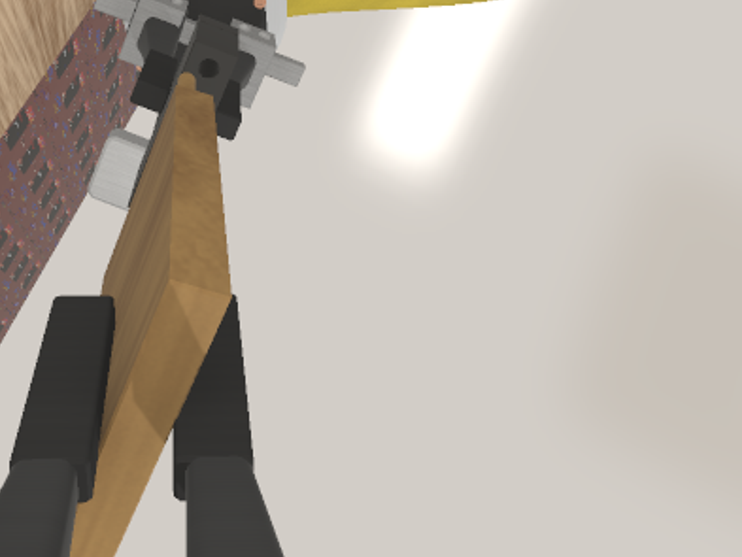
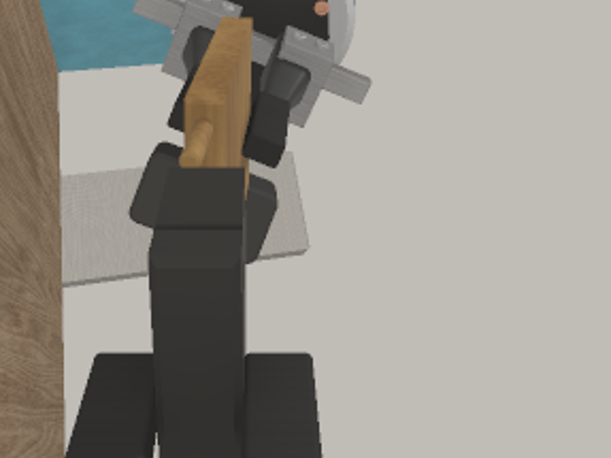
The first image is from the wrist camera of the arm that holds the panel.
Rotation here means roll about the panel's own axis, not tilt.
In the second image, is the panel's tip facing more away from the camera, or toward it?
Toward

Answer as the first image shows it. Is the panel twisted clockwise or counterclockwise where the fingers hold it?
Clockwise

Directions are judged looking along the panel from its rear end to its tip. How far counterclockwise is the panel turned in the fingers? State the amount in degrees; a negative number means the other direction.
-20.3
